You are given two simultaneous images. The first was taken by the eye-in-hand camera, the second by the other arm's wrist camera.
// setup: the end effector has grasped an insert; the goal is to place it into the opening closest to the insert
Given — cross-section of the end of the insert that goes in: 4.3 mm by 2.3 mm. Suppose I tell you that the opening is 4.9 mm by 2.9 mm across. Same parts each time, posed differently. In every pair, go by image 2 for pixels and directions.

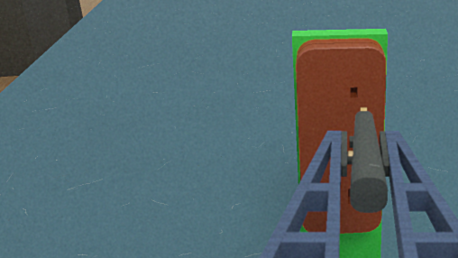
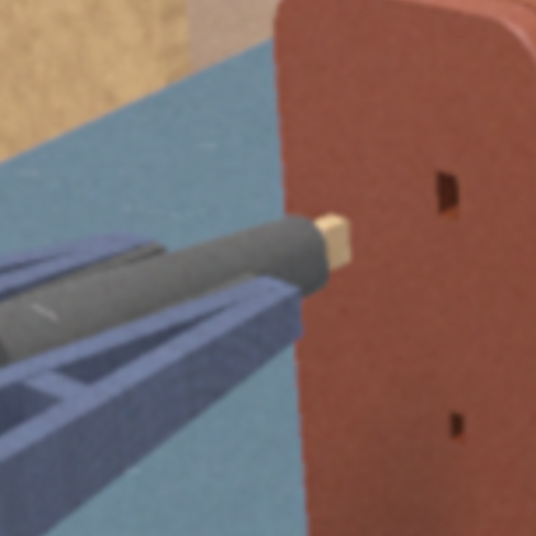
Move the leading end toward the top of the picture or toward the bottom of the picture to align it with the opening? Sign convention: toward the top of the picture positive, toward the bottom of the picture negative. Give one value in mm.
-0.6

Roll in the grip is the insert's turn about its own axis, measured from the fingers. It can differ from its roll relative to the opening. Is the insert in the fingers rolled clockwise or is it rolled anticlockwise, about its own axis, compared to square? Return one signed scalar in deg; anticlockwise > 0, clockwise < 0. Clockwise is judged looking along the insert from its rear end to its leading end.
0
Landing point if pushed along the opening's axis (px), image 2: x=463, y=181

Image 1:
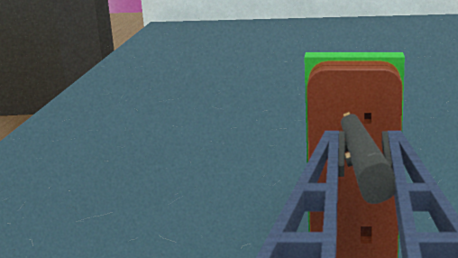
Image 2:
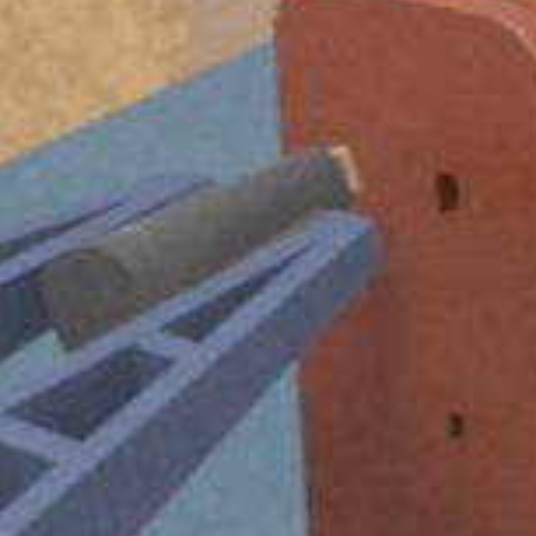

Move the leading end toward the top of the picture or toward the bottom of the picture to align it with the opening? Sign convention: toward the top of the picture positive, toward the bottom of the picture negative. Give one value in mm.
-6.8

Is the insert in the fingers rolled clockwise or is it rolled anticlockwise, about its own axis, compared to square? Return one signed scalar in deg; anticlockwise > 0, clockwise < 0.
17
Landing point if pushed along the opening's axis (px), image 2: x=387, y=149

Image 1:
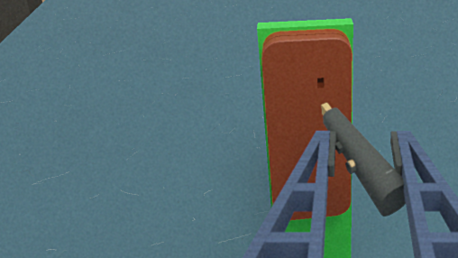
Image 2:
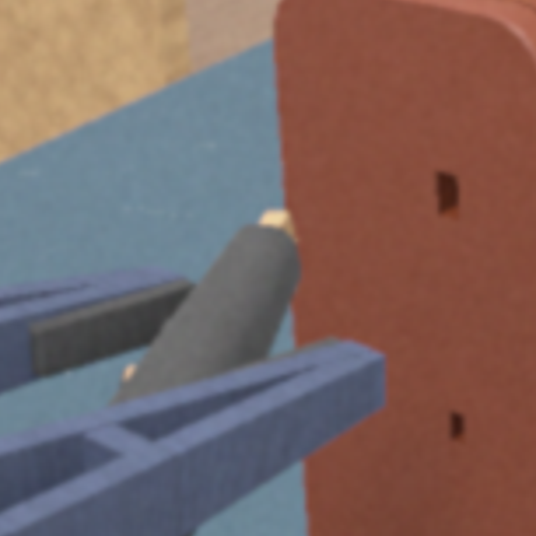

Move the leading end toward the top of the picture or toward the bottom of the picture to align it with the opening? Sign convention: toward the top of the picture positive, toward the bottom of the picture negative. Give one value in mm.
-3.7

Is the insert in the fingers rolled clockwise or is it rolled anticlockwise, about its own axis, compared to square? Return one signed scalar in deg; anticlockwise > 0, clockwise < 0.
-1
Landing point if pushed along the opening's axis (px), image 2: x=442, y=158

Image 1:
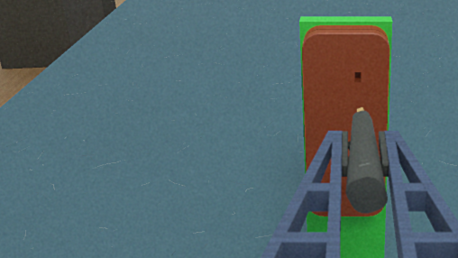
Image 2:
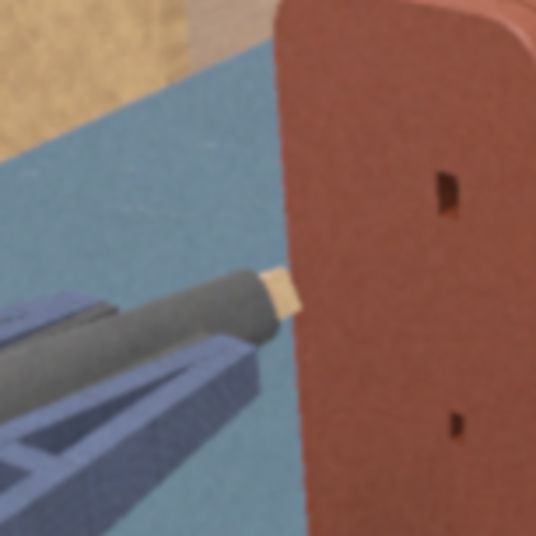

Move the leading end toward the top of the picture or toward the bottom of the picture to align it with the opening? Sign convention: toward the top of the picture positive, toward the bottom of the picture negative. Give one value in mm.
1.6

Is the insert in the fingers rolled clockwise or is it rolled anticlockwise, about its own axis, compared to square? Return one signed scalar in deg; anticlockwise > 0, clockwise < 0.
24
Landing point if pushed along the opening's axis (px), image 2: x=455, y=209

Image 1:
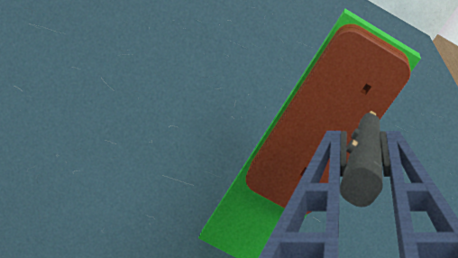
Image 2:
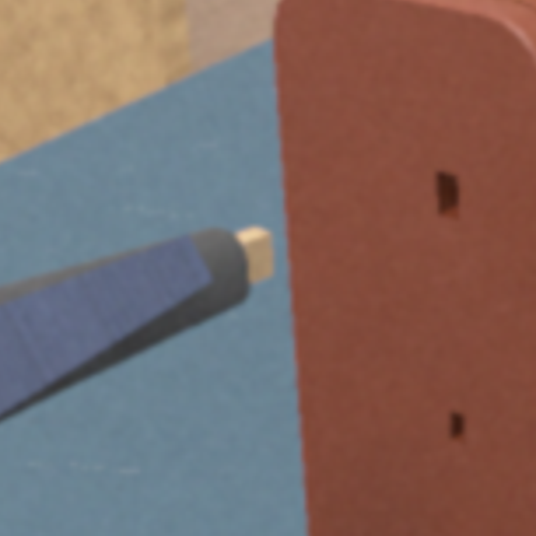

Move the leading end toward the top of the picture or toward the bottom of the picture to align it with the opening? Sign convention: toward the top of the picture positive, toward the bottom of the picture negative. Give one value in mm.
-2.6

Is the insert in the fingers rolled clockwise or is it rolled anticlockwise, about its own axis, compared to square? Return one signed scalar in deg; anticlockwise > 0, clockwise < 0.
-32
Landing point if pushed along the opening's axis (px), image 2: x=447, y=167
